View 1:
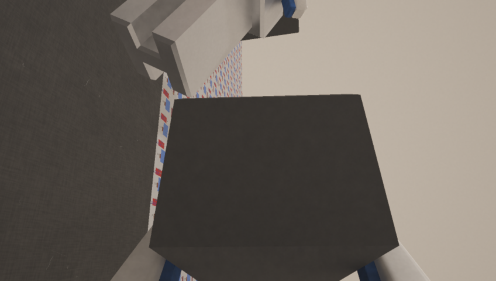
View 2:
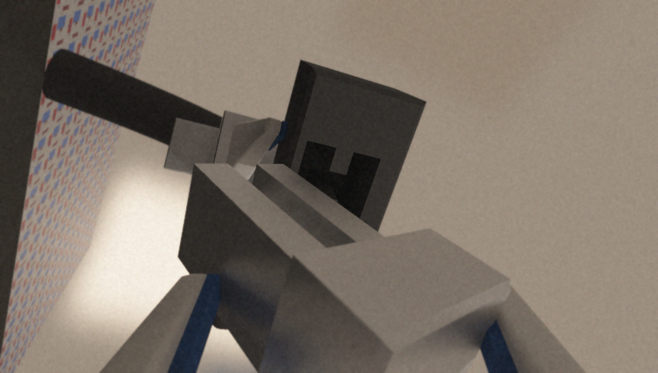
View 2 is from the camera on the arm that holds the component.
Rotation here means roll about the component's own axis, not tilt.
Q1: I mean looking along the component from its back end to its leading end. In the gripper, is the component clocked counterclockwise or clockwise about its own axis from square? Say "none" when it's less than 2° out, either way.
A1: clockwise
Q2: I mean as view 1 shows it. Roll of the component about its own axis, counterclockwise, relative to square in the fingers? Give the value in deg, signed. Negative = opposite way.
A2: +22.3
